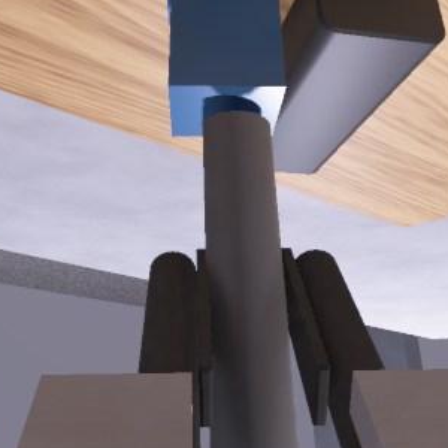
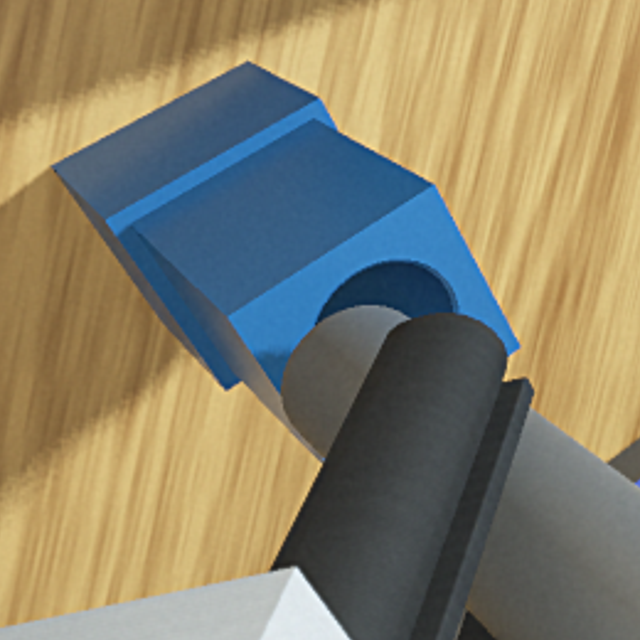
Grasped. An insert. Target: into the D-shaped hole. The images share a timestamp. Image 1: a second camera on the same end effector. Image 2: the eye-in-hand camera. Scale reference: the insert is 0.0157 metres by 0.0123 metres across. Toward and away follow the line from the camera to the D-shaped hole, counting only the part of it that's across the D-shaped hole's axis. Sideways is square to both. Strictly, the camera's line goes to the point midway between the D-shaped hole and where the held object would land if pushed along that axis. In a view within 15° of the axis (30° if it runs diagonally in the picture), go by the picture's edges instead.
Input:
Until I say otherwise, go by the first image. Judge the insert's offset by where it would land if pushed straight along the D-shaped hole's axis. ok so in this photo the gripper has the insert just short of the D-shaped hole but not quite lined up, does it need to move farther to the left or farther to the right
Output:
farther to the left
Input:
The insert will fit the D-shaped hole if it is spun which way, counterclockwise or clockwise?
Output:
clockwise
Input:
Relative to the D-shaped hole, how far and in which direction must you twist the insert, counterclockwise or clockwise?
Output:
Twist it 29° clockwise.
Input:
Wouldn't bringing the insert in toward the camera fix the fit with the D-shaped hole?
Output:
No
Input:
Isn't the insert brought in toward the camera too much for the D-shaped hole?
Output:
Yes
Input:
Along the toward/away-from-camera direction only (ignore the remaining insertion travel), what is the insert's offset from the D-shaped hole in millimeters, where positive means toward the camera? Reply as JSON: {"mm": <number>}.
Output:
{"mm": 6}
